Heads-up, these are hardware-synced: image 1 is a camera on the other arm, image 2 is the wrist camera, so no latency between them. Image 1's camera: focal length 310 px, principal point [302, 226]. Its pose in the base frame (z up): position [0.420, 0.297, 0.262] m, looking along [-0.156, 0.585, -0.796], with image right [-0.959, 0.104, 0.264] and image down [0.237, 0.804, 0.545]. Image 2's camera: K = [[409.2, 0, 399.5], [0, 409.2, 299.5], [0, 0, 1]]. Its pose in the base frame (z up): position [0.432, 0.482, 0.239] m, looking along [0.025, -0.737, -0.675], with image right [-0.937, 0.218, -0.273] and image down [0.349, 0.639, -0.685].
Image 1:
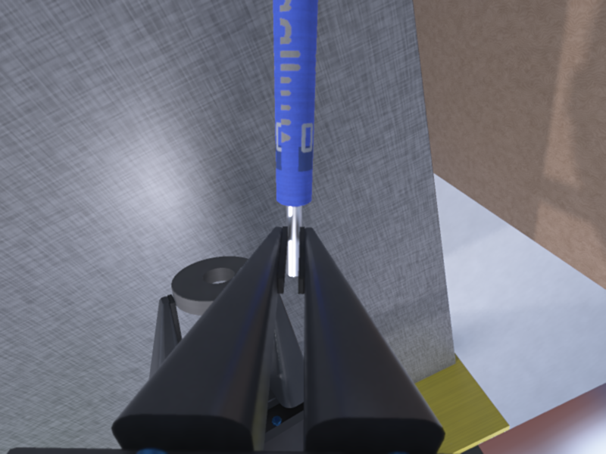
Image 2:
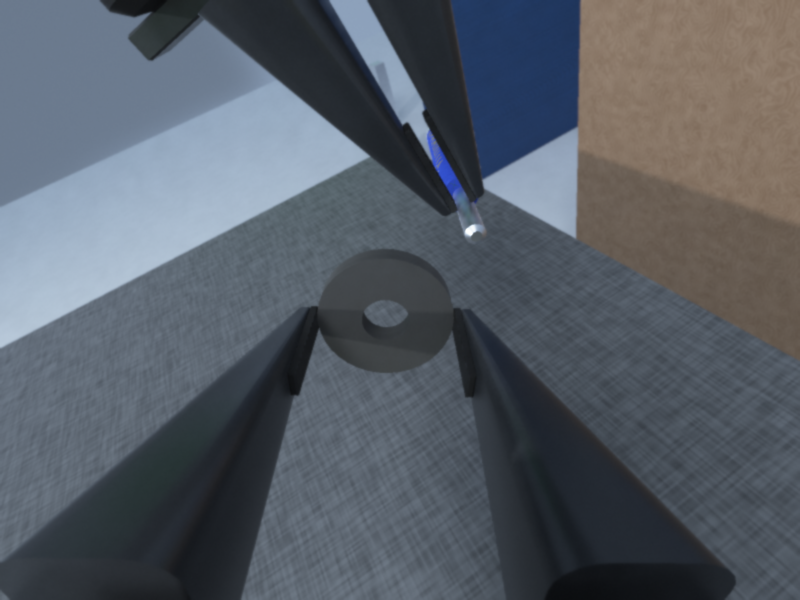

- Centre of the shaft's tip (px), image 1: [293, 275]
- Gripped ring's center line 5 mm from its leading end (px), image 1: [219, 285]
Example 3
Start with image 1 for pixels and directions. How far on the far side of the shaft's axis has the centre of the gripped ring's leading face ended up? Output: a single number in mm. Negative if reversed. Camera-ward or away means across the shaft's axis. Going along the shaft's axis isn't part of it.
10.5
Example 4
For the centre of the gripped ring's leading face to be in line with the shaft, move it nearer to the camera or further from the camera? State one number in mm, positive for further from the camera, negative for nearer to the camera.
-10.5
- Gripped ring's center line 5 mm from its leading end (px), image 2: [385, 317]
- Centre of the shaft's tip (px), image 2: [476, 236]
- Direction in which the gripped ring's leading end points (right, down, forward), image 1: [-0.01, -0.93, -0.35]
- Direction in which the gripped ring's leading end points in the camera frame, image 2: [0.00, -0.51, 0.86]
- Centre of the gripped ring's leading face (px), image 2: [386, 308]
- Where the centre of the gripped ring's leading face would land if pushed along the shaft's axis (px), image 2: [386, 300]
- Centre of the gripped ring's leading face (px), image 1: [218, 275]
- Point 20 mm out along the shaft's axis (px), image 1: [293, 312]
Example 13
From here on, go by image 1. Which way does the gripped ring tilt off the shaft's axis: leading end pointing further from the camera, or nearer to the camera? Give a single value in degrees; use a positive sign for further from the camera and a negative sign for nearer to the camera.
4
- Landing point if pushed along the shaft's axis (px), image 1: [217, 267]
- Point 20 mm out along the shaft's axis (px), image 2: [490, 273]
